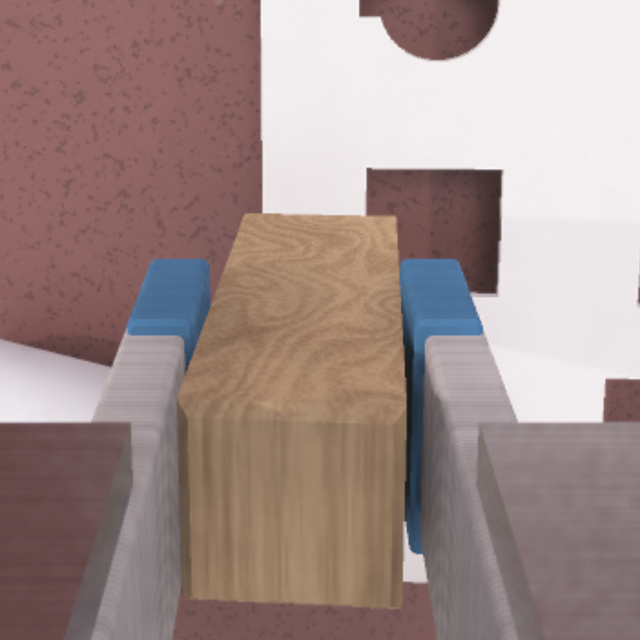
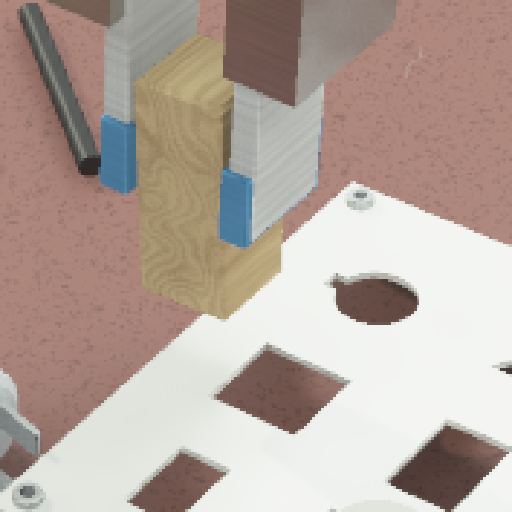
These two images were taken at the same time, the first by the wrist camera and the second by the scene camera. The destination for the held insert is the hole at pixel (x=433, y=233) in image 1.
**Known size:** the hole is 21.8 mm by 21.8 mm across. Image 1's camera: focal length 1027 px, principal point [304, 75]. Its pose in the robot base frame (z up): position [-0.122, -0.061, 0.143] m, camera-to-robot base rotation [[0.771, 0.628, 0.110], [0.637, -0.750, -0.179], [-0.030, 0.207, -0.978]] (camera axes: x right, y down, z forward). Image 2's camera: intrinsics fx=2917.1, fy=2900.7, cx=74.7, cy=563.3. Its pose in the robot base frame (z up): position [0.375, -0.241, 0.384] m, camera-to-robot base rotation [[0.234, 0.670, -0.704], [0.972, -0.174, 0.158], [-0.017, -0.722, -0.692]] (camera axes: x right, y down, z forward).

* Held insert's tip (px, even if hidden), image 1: [320, 282]
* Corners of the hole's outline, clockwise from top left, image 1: [366, 168], [503, 169], [498, 297], [364, 295]
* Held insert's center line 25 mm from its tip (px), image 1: [309, 367]
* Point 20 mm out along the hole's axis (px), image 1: [446, 284]
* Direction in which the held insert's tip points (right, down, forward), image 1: [0.07, -0.21, 0.98]
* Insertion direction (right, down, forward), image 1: [0.03, -0.21, 0.98]
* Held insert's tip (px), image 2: [212, 283]
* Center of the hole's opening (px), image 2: [280, 388]
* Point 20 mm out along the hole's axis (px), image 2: [283, 314]
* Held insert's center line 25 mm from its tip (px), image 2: [210, 184]
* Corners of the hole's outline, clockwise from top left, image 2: [208, 396], [266, 342], [352, 380], [294, 435]
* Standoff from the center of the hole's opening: 20 mm
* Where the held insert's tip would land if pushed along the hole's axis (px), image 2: [210, 356]
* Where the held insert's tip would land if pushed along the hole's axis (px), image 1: [322, 232]

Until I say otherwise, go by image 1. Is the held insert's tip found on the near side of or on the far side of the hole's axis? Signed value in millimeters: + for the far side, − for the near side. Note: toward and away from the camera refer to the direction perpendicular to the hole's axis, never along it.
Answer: -2

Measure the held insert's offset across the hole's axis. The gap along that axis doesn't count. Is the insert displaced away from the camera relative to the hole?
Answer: No

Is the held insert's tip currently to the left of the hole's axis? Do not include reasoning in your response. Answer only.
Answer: Yes

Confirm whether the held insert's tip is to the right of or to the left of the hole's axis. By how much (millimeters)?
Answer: Left, 18 mm

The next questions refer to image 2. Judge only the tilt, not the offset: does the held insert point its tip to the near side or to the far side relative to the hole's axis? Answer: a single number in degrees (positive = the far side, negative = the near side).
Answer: -1

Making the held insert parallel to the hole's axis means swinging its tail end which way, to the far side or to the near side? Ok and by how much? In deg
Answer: Near side, 1°
